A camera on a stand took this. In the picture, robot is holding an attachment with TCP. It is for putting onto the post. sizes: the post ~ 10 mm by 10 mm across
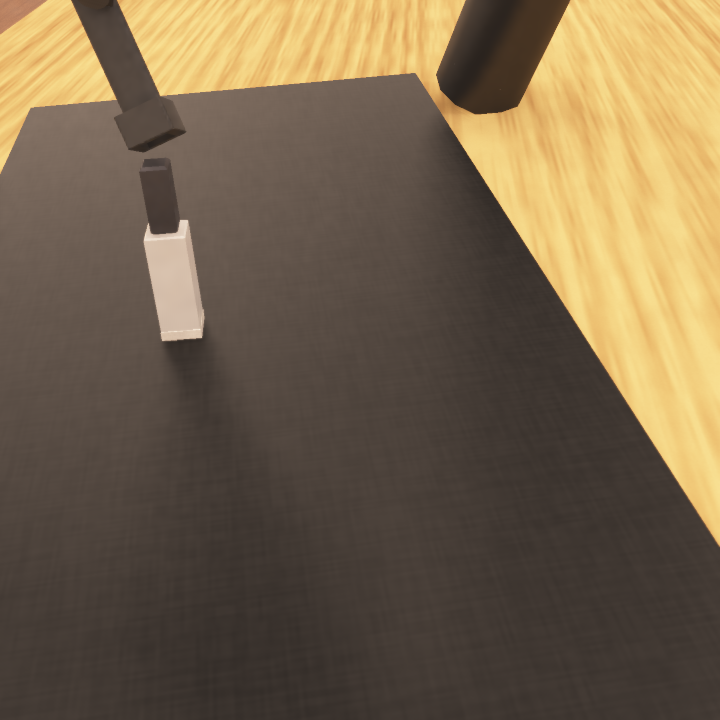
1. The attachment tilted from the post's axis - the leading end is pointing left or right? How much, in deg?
right, 14.9°

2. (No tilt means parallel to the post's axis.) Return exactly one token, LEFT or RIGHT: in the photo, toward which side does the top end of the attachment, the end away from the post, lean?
LEFT

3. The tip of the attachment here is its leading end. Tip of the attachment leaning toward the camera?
Yes

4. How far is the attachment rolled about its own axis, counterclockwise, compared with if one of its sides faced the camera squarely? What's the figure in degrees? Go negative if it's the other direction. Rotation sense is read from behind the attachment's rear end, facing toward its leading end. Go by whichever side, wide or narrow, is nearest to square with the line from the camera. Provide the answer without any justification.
-13.8

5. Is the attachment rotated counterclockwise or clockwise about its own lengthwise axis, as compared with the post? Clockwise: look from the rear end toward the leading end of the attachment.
clockwise

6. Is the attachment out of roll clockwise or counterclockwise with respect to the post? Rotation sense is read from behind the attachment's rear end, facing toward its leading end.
clockwise

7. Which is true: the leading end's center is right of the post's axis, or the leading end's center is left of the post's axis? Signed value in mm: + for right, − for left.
+3

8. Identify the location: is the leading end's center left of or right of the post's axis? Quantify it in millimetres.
right, 3 mm
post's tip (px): (154, 162)
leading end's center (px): (158, 141)
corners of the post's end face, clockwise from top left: (144, 159), (166, 157), (164, 165), (141, 167)
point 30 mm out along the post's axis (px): (139, 78)
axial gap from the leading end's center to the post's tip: 8 mm
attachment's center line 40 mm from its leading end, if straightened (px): (138, 23)
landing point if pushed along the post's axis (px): (161, 161)
